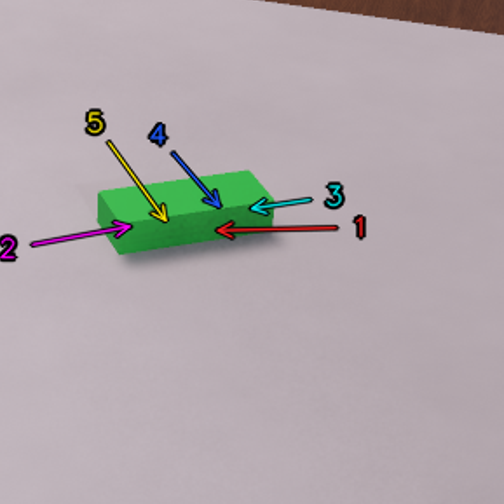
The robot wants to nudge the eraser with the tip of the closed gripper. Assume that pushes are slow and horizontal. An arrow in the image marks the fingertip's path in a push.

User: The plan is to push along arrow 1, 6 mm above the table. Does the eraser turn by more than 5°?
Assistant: No
